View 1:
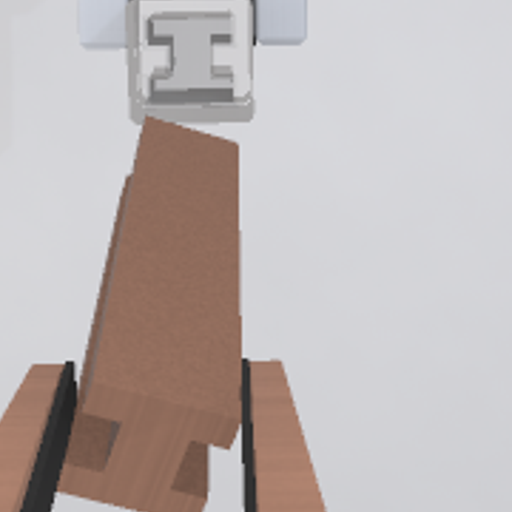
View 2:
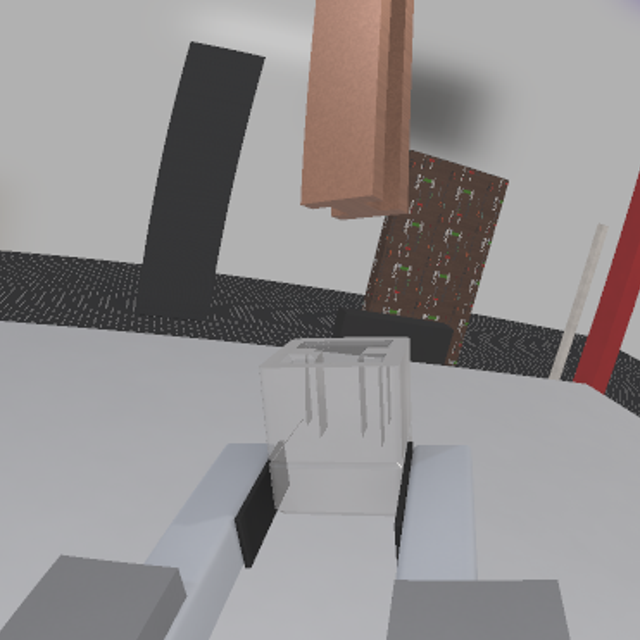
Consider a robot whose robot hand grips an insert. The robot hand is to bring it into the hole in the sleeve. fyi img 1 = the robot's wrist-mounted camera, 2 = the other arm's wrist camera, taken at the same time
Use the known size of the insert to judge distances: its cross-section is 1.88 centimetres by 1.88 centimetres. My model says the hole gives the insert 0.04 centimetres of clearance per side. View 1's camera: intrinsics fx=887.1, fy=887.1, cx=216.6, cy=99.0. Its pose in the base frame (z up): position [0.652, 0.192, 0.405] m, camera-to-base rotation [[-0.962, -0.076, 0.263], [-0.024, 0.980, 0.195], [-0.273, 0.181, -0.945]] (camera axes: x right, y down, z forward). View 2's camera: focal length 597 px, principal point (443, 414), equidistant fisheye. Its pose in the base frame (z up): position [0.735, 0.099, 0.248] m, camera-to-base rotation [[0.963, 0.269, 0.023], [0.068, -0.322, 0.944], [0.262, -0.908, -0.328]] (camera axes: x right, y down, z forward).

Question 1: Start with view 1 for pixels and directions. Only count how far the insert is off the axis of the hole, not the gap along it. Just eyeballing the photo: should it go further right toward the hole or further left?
It should go further right.

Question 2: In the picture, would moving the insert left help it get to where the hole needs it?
No

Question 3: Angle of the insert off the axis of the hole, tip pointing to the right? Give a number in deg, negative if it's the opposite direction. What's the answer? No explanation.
1

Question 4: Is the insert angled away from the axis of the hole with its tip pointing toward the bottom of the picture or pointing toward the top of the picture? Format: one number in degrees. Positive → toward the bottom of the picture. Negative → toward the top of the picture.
-13

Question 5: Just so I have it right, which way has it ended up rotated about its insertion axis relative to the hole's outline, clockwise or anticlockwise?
Clockwise

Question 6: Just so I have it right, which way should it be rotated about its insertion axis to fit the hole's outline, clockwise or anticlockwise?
Anticlockwise

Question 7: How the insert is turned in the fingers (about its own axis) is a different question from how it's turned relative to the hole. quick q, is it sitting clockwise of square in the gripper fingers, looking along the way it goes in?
yes

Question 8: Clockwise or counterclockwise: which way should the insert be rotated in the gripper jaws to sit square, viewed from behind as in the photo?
Counterclockwise

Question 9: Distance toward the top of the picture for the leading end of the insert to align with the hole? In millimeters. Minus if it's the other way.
17

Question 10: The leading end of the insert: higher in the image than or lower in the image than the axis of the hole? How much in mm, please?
17 mm lower
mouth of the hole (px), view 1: (190, 62)
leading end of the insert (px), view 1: (178, 169)
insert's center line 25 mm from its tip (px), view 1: (170, 238)
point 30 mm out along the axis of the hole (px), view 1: (184, 85)
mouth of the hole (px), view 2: (339, 350)
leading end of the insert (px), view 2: (355, 208)
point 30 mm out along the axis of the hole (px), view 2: (334, 213)
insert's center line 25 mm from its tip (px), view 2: (359, 113)
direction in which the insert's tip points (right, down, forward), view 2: [-0.01, 0.99, 0.10]
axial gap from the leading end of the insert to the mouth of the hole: 31 mm
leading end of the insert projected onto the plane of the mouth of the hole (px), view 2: (359, 335)
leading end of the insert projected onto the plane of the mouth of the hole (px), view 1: (184, 133)
